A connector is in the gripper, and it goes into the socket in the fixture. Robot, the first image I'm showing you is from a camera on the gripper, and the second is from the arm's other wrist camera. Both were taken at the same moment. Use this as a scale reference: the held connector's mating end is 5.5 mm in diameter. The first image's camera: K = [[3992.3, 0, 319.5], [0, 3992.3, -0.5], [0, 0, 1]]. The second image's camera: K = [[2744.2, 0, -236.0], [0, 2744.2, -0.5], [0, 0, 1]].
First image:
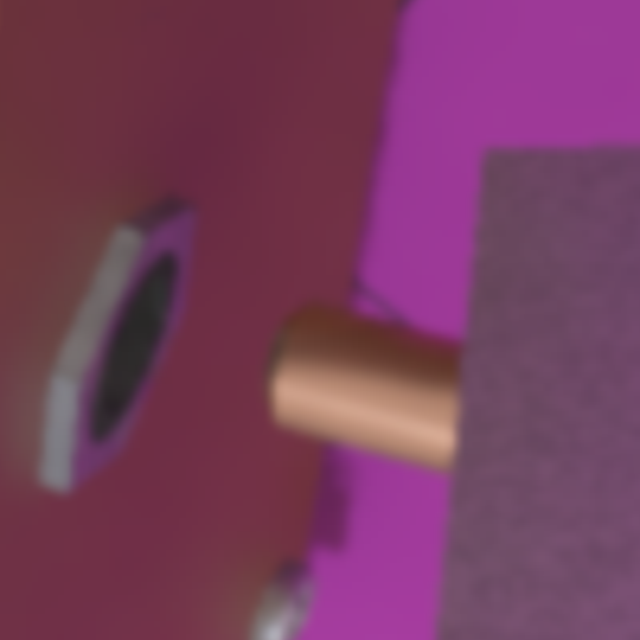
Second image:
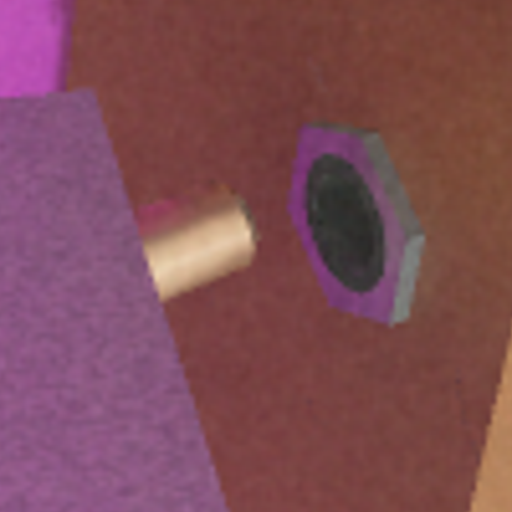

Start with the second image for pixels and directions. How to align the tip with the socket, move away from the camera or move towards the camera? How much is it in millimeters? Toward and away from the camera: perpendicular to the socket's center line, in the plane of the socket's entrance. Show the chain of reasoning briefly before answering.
The second image: tip at (240, 217), socket at (344, 223)
The first image: tip at (283, 357), socket at (133, 347)
Let g be the gap along the axis, d the offset away from the second image's camera, and s the offset downward in the second image
s ≈ -2.0 mm
In the second image it looks 5.8 mm out along the axis: 0.87 g + 0.49 d = 5.8
In the first image it looks -1.9 mm across the axis (down is positive): -1.0 d + 0.1 s = -1.9
Solving: g = 5.7 mm, d = 1.7 mm
Answer: Towards, 1.7 mm
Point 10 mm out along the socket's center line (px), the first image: (355, 435)
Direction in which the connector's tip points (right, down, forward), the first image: [-0.92, -0.23, 0.33]
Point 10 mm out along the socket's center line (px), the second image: (199, 264)
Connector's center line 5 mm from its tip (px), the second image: (167, 248)
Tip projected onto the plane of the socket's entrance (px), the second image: (321, 195)
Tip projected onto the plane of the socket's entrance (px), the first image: (159, 309)

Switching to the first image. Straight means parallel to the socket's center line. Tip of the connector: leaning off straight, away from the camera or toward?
Away
